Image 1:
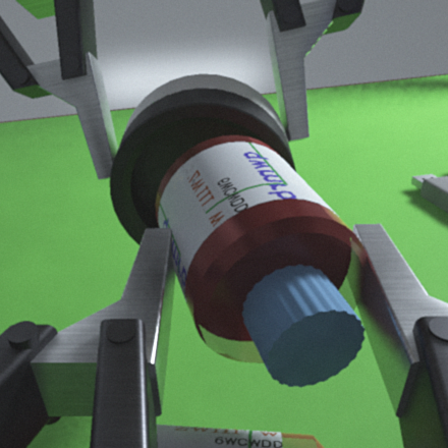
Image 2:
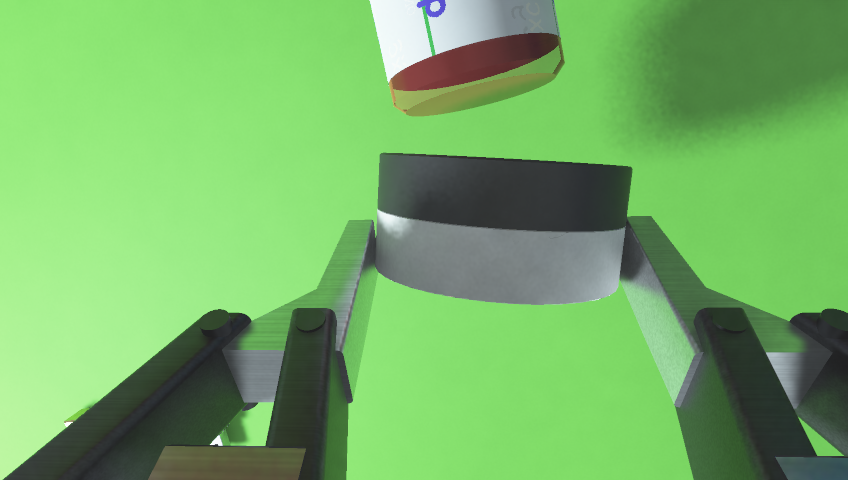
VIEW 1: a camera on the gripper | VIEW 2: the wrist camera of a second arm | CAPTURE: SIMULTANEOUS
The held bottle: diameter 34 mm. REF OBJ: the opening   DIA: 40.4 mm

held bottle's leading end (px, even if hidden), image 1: (221,198)
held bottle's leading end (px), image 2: (479,96)
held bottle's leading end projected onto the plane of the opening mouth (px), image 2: (474,158)
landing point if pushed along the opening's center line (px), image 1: (221,175)
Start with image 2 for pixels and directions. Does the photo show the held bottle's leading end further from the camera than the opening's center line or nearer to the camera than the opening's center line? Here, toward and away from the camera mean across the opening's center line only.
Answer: nearer
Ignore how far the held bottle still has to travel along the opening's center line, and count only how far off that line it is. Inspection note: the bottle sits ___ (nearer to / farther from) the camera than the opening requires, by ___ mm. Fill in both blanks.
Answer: Nearer to, 5 mm
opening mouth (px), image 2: (501,159)
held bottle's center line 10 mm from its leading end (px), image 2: (468,45)
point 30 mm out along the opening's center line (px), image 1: (200,261)
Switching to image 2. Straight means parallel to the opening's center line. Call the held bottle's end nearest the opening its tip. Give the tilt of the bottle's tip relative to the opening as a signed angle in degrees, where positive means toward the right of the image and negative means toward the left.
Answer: +16.0°
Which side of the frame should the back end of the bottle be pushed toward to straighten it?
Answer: Right
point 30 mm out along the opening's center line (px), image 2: (513,9)
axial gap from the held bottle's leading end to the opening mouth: 12 mm
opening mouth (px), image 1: (202,195)
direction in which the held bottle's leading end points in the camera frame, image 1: [-0.23, -0.54, 0.81]
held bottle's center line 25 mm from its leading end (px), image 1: (256,254)
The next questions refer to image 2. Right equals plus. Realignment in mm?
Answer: 6 mm
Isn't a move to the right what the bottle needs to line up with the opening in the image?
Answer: Yes
